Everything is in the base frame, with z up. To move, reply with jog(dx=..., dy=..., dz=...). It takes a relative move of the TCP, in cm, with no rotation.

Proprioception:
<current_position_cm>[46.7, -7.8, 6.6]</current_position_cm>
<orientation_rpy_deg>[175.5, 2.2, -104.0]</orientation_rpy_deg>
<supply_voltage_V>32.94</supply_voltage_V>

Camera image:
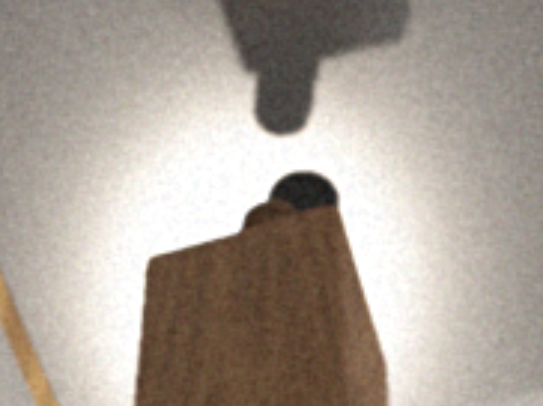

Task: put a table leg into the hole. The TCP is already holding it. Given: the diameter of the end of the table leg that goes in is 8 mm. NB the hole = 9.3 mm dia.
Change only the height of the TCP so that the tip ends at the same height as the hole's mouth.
jog(dx=0.0, dy=0.0, dz=-1.4)

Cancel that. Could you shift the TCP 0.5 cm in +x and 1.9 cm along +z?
jog(dx=0.5, dy=0.0, dz=1.9)
